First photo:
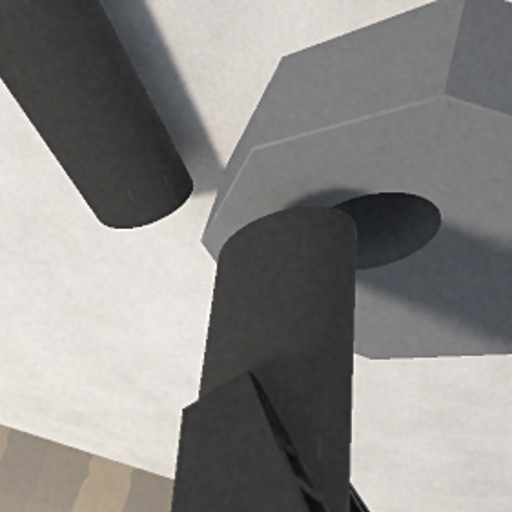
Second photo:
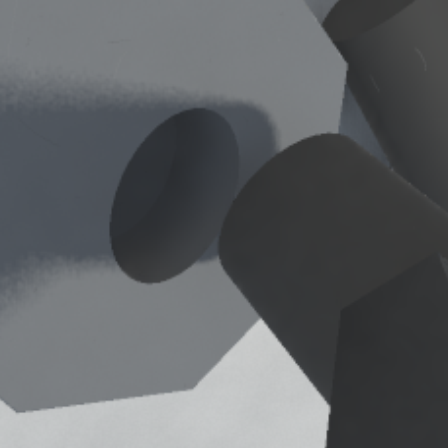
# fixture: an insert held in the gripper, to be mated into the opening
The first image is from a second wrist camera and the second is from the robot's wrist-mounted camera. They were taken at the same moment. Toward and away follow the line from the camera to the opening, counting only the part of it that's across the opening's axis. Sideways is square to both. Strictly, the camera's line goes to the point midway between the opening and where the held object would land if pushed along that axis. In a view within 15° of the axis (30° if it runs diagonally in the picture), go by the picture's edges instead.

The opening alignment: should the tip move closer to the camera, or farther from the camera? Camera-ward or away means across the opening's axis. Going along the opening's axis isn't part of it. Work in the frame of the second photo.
closer
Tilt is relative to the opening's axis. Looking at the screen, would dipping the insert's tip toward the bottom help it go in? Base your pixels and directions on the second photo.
Yes
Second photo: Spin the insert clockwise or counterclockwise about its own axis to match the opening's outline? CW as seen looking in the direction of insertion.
counterclockwise
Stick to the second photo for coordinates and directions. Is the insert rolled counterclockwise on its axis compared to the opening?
no
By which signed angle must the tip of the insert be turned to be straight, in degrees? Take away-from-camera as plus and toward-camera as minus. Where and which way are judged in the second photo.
-2°
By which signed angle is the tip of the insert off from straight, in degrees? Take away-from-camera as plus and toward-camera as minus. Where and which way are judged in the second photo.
+2°
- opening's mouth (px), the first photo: (365, 234)
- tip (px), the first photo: (283, 248)
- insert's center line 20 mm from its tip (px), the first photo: (278, 306)
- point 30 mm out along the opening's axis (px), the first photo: (341, 327)
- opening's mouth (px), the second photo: (175, 198)
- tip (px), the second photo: (291, 210)
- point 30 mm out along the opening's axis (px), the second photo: (246, 240)
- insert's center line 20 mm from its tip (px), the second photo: (335, 254)
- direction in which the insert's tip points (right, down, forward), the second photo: [-0.24, -0.52, 0.82]
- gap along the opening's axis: 13.1 mm
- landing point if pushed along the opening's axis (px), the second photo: (258, 194)
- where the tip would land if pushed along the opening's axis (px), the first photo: (294, 209)
